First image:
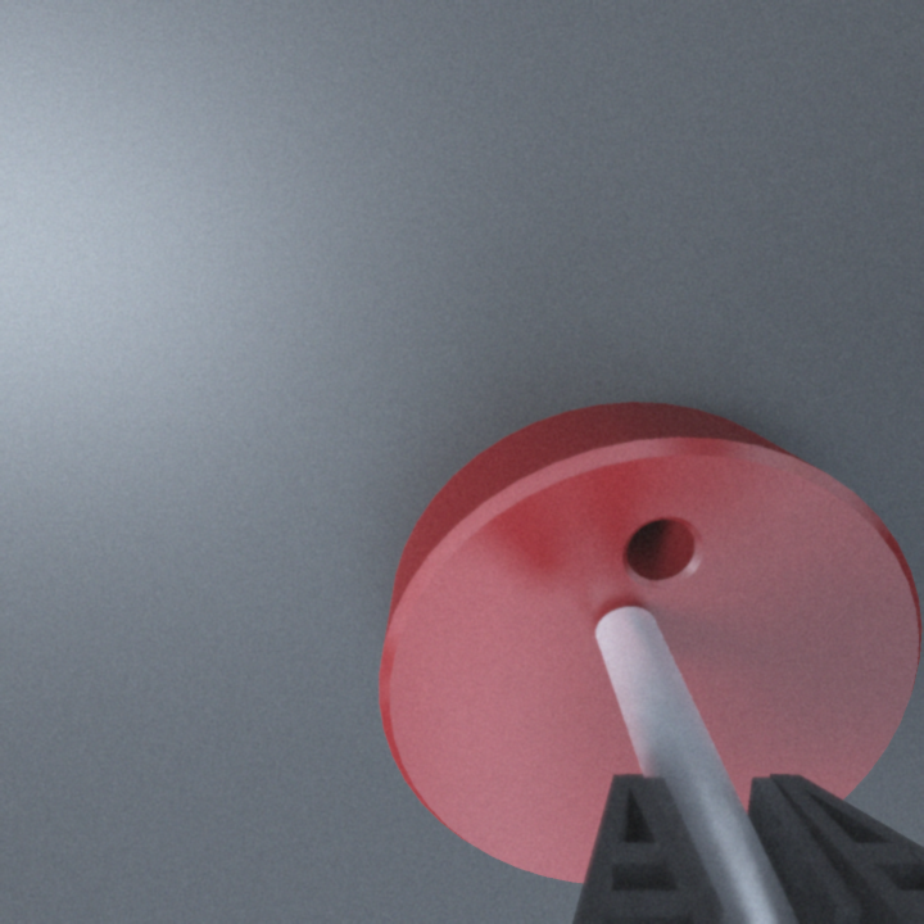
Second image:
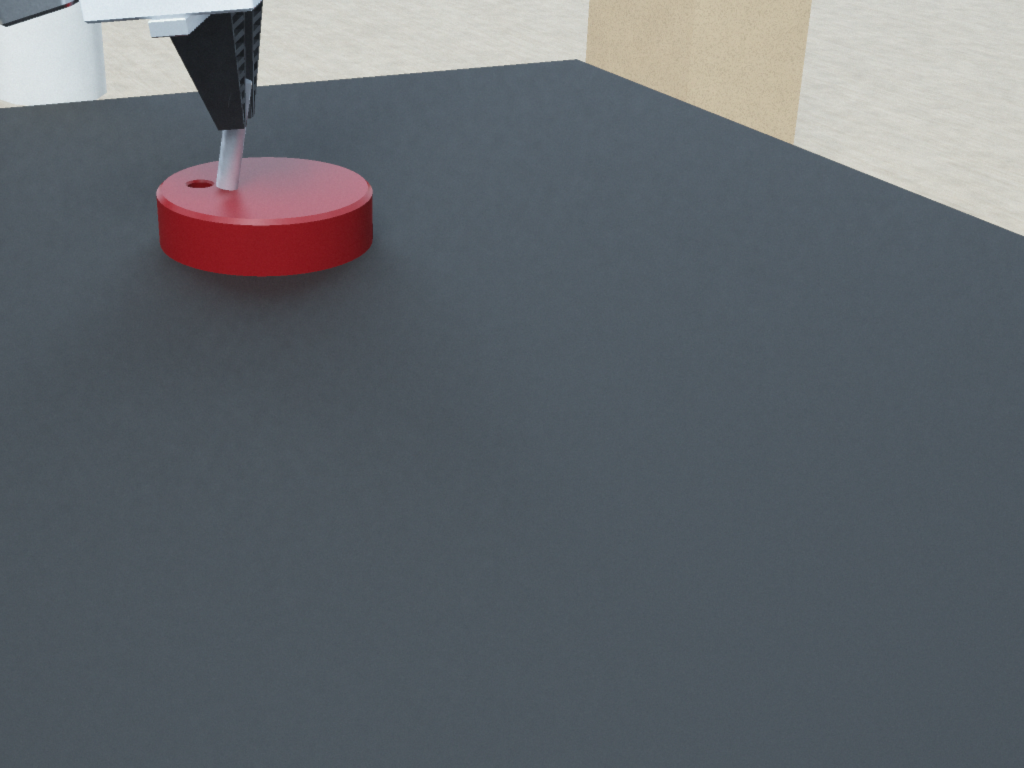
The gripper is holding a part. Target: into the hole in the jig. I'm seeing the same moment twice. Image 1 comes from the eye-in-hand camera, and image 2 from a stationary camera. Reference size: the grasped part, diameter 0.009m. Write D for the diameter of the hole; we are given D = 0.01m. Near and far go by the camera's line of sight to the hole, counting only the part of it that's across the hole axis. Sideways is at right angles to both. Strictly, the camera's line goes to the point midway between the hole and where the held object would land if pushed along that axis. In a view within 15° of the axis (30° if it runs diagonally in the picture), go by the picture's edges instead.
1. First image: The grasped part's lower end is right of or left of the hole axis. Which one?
Left
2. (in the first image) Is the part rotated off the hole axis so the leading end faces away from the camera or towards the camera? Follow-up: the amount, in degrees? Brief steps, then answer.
If it were straight, the part would be seen about 39° from end-on
It's seen about 48° from end-on
Its back end leans 48 - 39 = 9° away from the camera, so its leading end points towards the camera
So: 9 degrees towards
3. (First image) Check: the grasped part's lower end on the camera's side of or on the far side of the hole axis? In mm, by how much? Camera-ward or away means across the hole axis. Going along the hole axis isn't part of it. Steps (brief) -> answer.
The first image: leading end at [625, 629], hole at [662, 553]
The second image: leading end at [226, 186], hole at [199, 183]
Let g be the gap along the axis, d the offset away from the first image's camera, and s the offset to the right in the first image
s ≈ -10.3 mm
In the first image it looks 6.3 mm out along the axis: 0.57 g + 0.82 d + 0.08 s = 6.3
In the second image it looks -1.4 mm out along the axis: 0.95 g + 0.09 d + 0.28 s = -1.4
Solving: g = 0.8 mm, d = 8.1 mm
So: 8.1 mm to the far side
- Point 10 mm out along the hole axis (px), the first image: [690, 591]
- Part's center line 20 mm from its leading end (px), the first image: [675, 752]
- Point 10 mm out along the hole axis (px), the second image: [198, 160]
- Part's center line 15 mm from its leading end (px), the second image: [231, 151]
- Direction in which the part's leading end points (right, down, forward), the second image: [-0.21, 0.90, 0.39]
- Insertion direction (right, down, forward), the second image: [-0.04, 0.91, 0.42]
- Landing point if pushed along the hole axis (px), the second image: [227, 188]
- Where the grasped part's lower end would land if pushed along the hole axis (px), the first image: [623, 625]
